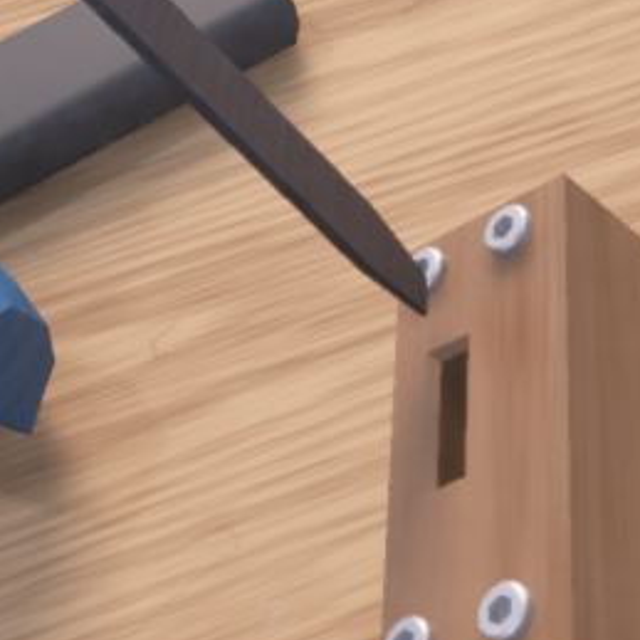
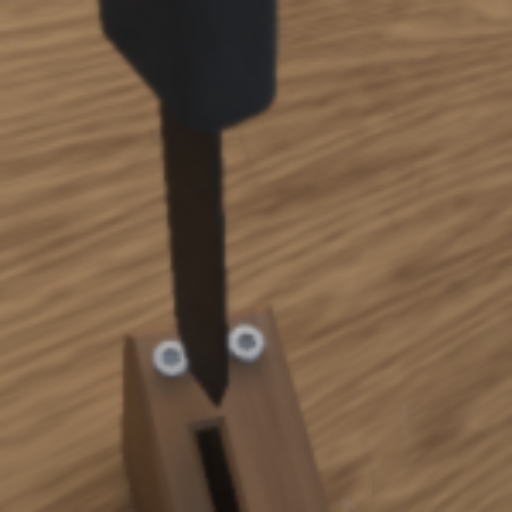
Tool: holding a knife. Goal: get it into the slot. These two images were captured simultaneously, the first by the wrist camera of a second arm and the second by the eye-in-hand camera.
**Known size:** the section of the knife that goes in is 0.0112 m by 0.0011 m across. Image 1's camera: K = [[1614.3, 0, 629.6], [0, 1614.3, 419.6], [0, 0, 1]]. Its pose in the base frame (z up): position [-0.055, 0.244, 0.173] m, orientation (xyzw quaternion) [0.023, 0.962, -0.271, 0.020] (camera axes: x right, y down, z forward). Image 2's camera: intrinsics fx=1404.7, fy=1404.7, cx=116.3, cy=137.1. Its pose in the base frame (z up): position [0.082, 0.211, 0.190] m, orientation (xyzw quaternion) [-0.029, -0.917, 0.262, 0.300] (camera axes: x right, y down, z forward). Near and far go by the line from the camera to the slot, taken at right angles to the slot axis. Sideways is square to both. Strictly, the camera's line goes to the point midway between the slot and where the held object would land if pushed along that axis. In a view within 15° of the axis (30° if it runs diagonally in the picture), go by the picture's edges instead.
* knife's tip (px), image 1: [425, 295]
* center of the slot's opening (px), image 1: [445, 413]
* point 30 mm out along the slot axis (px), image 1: [183, 252]
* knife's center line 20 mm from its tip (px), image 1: [269, 140]
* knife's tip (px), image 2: [203, 388]
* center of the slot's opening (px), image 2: [219, 476]
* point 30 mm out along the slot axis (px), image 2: [238, 405]
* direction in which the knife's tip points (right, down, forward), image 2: [0.08, 0.69, 0.72]
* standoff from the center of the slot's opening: 3.7 mm
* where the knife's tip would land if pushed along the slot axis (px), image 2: [202, 396]
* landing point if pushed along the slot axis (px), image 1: [451, 314]

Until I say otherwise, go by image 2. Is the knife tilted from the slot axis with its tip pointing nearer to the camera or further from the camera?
nearer

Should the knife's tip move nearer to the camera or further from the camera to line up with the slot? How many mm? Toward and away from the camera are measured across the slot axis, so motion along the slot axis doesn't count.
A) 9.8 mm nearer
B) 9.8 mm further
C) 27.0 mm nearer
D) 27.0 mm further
A

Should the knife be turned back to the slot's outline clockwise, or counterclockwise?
clockwise

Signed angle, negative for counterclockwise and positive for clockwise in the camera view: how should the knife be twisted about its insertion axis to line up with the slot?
18°

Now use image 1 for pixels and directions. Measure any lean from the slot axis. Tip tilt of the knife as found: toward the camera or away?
As found, the tip is tilted 12° toward the camera.

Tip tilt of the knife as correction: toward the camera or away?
As correction, the tip should be tilted 12° away from the camera.
